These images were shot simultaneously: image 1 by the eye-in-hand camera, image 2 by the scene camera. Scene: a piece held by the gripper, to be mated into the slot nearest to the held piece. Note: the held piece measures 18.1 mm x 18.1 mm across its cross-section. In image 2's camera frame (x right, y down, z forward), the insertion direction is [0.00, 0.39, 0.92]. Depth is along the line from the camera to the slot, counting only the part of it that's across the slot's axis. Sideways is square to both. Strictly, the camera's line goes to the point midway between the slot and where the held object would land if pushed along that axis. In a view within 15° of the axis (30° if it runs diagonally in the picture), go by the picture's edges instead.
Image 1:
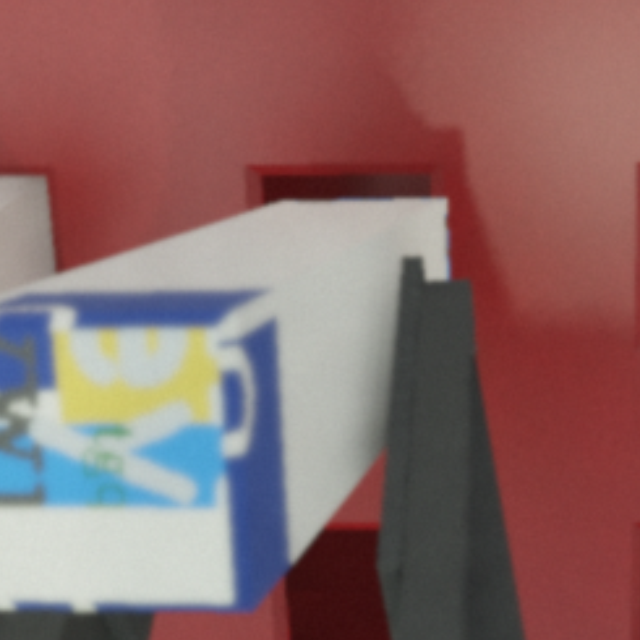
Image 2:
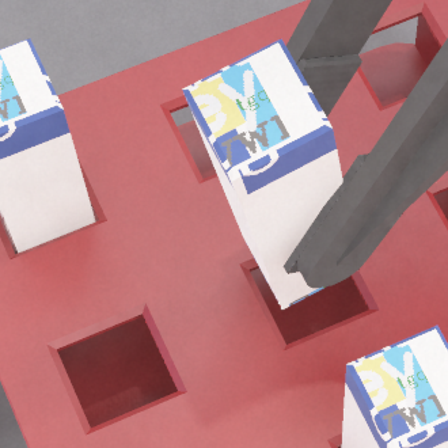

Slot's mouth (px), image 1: (347, 259)
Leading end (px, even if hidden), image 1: (368, 281)
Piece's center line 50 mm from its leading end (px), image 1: (222, 379)
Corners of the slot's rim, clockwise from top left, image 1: (257, 177), (430, 176), (434, 340), (267, 340)
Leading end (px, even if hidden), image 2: (301, 254)
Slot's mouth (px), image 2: (309, 286)
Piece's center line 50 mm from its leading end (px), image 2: (273, 164)
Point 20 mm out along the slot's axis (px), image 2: (308, 243)
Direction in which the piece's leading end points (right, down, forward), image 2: [0.09, 0.24, 0.97]
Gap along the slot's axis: 8.8 mm
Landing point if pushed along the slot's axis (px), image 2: (301, 273)
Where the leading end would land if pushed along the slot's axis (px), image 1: (378, 259)

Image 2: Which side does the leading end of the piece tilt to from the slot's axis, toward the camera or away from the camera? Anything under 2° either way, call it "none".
Away

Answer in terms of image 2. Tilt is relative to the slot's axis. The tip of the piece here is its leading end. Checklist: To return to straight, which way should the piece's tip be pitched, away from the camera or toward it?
The tip should be pitched 9° toward the camera.

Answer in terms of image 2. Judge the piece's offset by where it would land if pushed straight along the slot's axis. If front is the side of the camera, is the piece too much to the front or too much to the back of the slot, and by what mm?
Too much to the back, 3.2 mm.

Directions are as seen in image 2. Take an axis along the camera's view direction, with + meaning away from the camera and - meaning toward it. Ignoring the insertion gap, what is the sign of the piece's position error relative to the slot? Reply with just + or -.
+

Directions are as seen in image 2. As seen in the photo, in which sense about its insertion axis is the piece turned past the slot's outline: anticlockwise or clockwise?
anticlockwise

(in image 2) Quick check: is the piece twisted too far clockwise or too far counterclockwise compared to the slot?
counterclockwise

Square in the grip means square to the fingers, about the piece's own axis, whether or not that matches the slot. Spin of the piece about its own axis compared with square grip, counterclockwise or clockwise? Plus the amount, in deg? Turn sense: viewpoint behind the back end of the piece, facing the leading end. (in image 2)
0°

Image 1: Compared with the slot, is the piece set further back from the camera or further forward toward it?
Further forward
